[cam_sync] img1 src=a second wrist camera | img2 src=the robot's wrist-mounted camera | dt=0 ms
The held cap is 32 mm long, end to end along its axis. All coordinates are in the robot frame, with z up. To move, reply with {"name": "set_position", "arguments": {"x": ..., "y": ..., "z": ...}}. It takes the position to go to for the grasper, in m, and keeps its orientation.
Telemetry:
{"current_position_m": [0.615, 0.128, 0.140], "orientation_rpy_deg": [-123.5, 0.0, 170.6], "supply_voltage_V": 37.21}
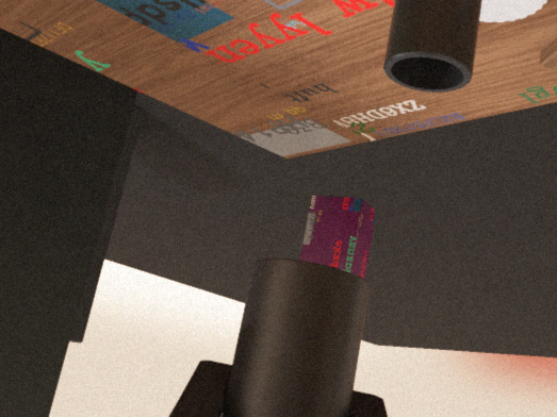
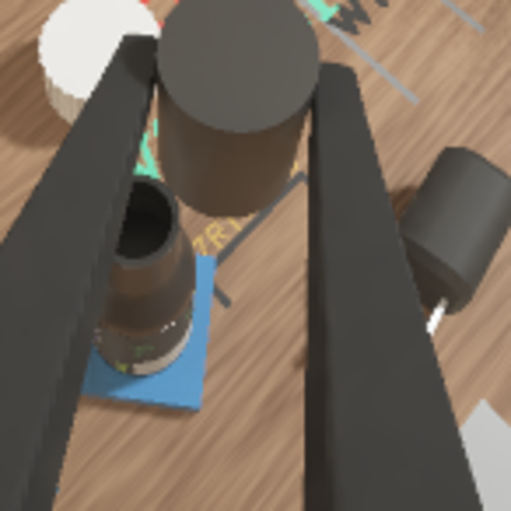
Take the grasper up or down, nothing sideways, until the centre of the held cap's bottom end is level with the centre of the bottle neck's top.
{"name": "set_position", "arguments": {"x": 0.615, "y": 0.128, "z": 0.098}}

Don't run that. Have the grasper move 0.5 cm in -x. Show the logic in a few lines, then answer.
Now at [0.615, 0.128, 0.140]
Move by [-0.005, 0.000, 0.000]
x: 0.615 - 0.005 = 0.610
y: 0.128 + 0.000 = 0.128
z: 0.140 + 0.000 = 0.140
Final answer: {"name": "set_position", "arguments": {"x": 0.610, "y": 0.128, "z": 0.140}}
